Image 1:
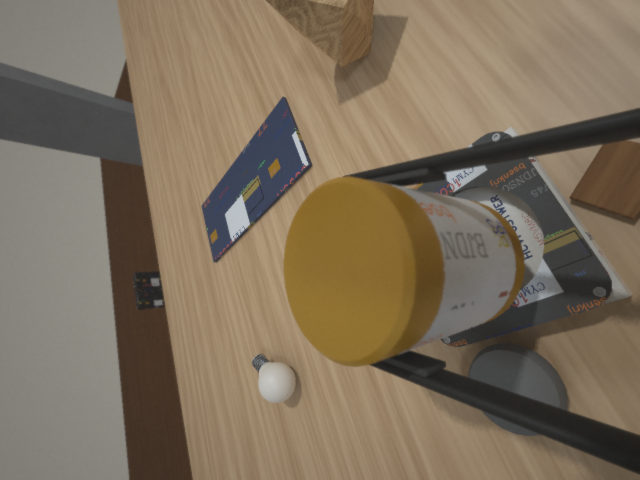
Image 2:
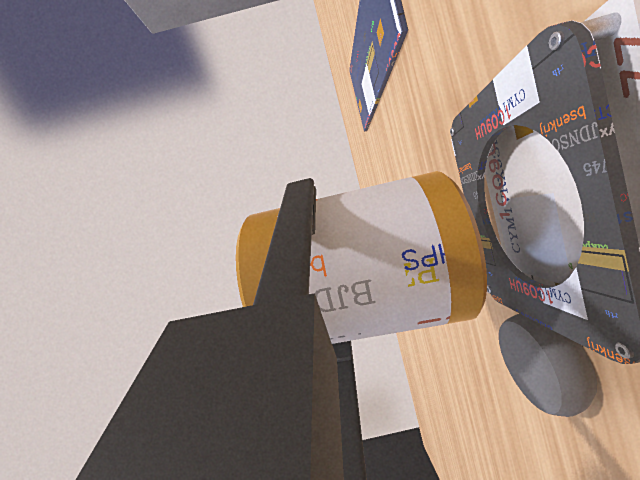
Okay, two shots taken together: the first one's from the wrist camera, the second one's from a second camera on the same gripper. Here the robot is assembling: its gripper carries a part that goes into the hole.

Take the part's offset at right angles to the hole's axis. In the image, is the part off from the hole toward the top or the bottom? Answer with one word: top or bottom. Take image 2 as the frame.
bottom
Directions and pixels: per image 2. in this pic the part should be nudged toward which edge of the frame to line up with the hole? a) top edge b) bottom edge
a
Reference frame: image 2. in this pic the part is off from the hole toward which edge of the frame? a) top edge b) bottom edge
b
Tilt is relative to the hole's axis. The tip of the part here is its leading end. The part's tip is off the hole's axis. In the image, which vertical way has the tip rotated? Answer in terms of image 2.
Down
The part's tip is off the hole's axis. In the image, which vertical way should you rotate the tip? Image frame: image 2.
Up
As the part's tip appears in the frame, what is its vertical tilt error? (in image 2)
Tip tilted down
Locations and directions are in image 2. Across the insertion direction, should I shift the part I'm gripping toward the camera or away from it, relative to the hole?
I should shift it toward the camera.
